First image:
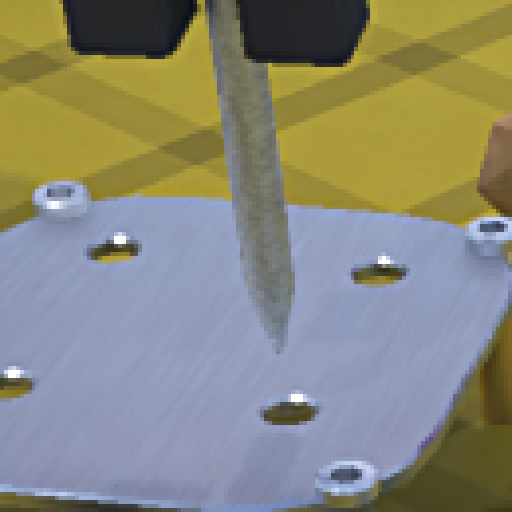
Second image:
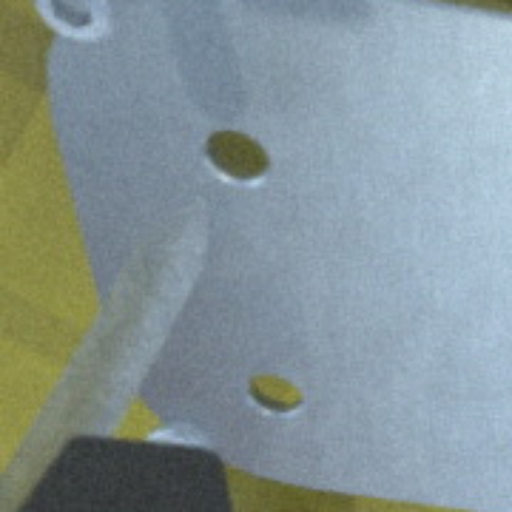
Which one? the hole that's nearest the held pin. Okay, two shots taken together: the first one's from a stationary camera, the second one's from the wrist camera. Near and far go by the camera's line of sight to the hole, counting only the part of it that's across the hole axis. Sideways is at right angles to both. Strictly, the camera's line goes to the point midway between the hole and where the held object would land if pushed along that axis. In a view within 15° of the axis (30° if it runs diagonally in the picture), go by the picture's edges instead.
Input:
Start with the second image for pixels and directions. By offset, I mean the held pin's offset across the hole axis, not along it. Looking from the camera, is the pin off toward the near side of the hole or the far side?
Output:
Near side
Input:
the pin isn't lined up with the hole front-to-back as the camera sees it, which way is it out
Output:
forward, toward the camera
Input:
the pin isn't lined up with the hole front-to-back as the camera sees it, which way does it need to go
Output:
back, away from the camera
